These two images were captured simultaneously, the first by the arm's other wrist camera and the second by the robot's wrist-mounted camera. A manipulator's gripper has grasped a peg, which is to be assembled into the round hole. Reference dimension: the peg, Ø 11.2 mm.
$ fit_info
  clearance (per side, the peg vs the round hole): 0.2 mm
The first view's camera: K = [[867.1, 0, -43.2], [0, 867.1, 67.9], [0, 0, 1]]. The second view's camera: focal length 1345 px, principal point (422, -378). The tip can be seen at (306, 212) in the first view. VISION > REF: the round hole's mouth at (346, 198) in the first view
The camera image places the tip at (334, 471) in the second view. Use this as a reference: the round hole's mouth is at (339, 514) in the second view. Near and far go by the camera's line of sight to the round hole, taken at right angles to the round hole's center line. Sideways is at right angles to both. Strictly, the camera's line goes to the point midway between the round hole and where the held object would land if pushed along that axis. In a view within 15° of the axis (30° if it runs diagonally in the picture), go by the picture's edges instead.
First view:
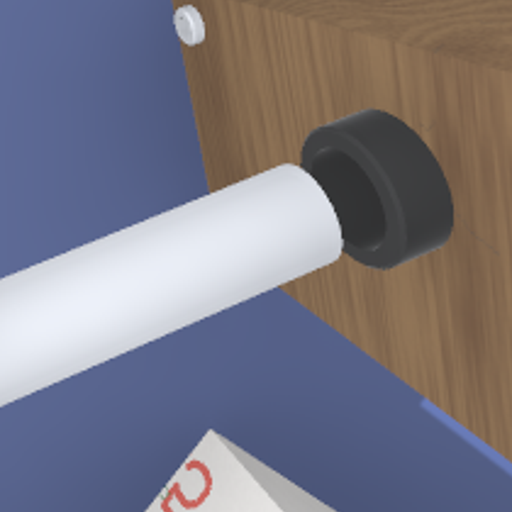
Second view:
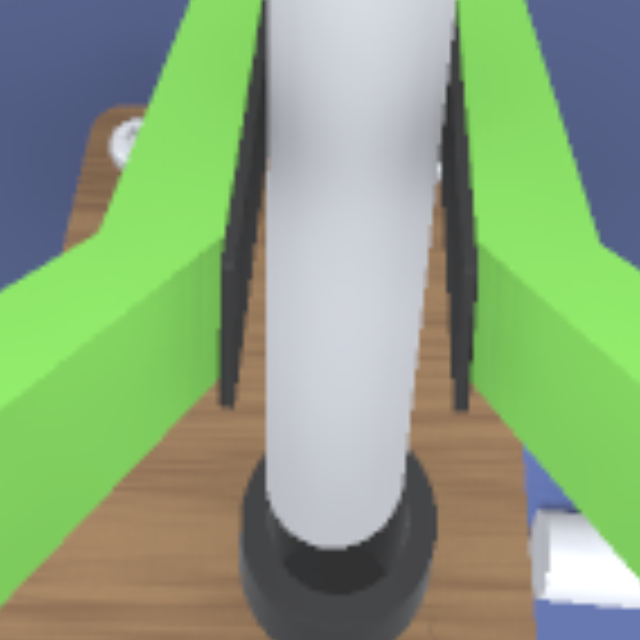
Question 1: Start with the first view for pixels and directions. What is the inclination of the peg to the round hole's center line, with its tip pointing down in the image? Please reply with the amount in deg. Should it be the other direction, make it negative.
-1

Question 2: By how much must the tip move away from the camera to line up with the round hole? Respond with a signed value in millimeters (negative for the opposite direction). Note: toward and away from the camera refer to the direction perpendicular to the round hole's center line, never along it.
-1

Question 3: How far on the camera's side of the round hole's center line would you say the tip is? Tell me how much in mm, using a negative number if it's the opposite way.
-1

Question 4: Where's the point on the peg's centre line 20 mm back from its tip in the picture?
(140, 282)

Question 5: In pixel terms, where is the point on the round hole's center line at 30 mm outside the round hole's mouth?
(93, 300)

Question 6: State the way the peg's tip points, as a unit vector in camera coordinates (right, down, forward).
[0.93, -0.33, 0.18]

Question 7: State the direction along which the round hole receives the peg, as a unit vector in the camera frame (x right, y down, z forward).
[0.93, -0.31, 0.18]

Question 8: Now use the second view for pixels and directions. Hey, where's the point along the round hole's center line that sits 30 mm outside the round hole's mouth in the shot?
(360, 298)

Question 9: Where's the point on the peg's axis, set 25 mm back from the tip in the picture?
(345, 288)

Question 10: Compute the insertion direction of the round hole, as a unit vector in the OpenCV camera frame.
[-0.08, 0.85, 0.52]

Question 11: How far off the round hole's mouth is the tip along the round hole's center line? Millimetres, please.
4 mm

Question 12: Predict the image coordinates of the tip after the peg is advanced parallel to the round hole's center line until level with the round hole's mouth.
(332, 497)

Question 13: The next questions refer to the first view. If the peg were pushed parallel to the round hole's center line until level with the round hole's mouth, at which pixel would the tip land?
(339, 199)
